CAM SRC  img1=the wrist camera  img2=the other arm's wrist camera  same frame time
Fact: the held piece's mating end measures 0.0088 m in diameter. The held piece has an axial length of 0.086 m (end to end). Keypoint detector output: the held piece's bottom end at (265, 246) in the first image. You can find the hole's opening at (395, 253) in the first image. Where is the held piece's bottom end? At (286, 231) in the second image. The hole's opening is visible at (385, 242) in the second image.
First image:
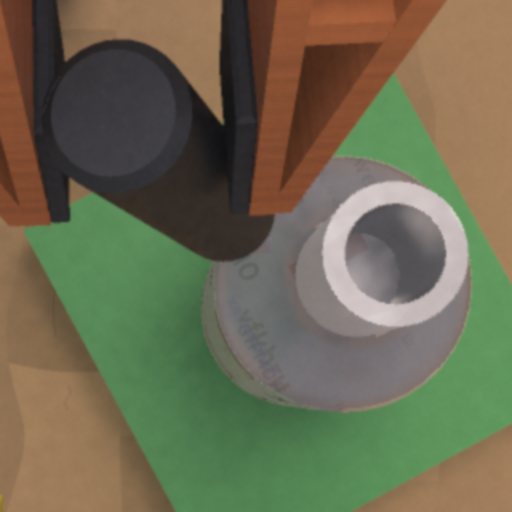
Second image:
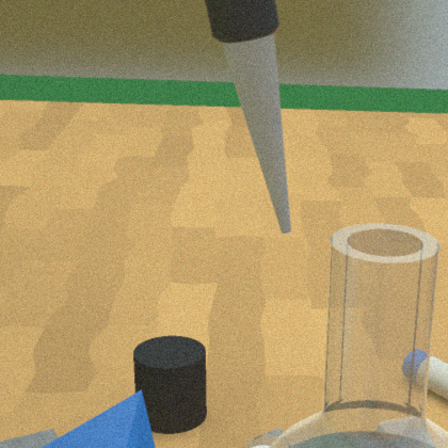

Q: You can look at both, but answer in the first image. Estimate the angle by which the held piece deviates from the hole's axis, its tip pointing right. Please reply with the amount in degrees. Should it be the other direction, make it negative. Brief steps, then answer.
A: Tip at (265, 246)
50 mm back along its center line: (200, 190)
If it were straight, that would be at (307, 191)
The difference has a component of 106.0 px left
At about 10.42 px/mm, that's 106.0 / 10.42 = 10.2 mm
Its back end leans asin(10.2 / 50) = 12° that way, so its tip points right
Answer: +12
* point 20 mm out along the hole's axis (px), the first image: (425, 236)
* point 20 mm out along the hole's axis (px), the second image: (392, 132)
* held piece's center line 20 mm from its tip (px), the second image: (264, 121)
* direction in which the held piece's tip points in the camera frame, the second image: [0.14, 0.89, 0.42]
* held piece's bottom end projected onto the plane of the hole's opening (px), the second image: (286, 239)
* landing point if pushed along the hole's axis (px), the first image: (264, 248)
